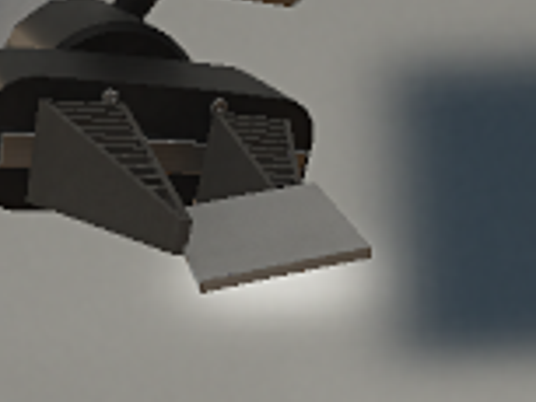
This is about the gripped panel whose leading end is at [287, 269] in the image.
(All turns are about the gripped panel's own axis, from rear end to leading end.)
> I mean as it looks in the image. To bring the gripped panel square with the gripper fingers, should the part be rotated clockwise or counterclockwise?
clockwise
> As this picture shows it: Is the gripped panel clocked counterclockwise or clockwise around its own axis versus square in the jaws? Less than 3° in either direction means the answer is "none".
counterclockwise
